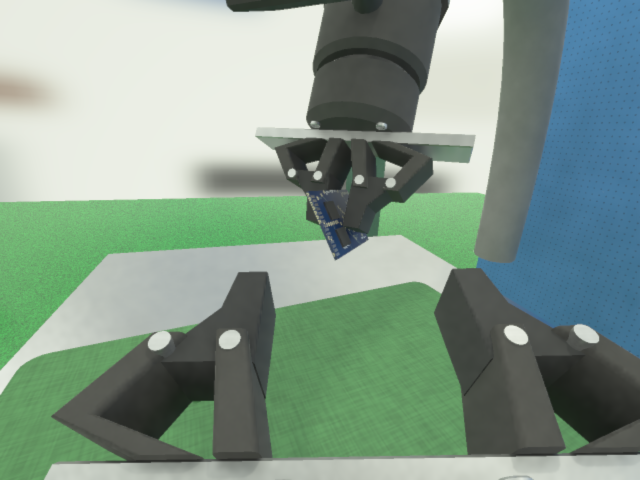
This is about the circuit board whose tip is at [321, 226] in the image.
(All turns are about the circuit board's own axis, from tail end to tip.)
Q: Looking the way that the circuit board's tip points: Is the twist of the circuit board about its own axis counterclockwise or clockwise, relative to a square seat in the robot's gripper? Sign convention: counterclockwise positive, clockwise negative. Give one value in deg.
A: -31
